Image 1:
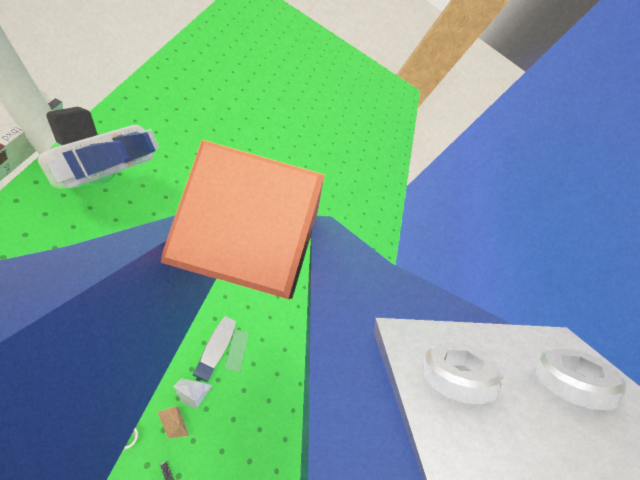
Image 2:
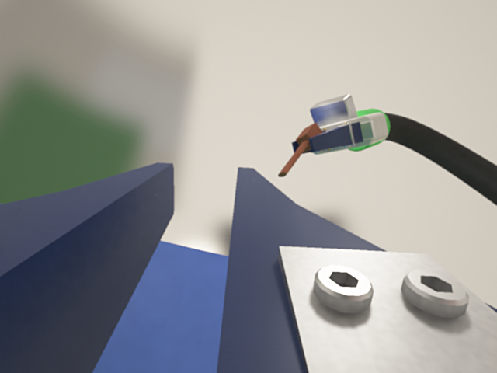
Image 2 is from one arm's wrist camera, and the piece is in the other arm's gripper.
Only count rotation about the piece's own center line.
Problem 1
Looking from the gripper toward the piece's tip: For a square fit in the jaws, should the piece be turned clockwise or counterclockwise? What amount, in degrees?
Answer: 13 degrees counterclockwise
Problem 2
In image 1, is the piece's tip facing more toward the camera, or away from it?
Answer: Away
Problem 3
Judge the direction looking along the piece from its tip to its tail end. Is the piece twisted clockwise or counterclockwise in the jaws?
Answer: Counterclockwise
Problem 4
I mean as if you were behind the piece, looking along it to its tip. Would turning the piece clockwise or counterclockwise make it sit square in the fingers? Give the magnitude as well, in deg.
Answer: 13 degrees counterclockwise
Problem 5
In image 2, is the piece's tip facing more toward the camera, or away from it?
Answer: Toward
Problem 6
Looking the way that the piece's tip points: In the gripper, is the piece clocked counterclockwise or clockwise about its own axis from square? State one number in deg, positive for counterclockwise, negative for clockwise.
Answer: -13
